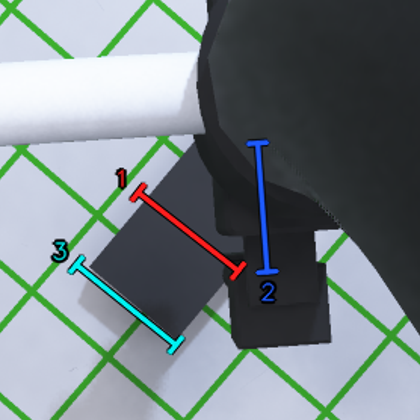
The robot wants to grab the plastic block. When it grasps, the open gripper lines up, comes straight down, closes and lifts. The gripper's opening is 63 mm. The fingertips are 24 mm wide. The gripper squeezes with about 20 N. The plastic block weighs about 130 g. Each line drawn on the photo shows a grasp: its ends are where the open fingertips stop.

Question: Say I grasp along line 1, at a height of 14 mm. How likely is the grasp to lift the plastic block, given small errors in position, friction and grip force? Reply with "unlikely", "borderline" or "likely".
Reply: likely
